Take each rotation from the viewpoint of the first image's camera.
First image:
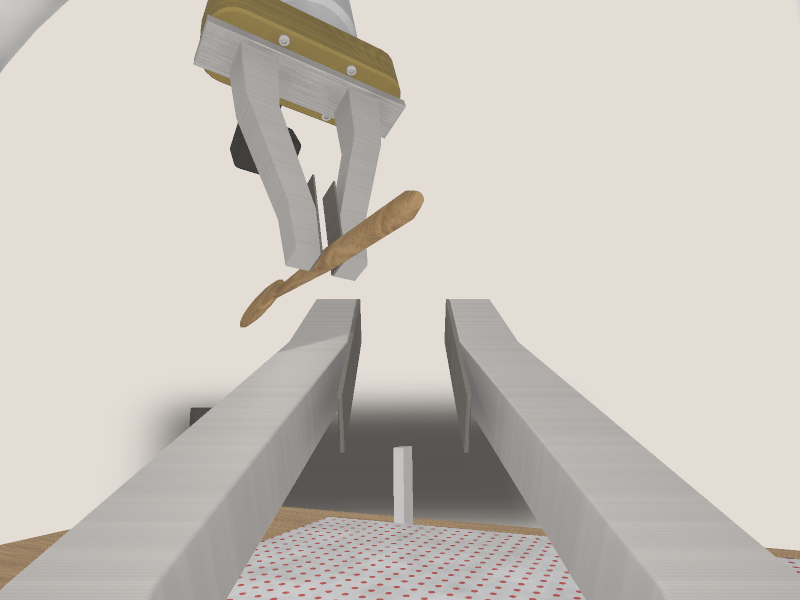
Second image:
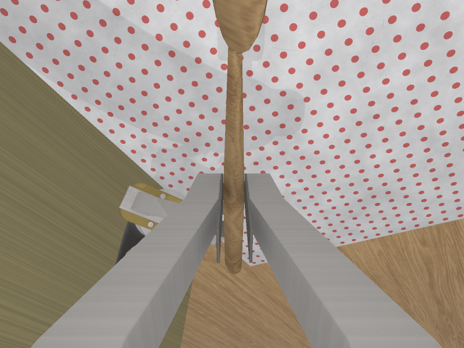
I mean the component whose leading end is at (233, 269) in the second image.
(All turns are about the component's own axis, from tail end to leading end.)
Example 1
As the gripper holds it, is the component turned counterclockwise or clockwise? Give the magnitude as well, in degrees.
Clockwise, 29°
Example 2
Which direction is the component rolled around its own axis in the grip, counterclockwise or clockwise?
Clockwise
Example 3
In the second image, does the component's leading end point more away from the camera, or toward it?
Away
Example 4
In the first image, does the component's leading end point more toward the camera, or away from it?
Toward
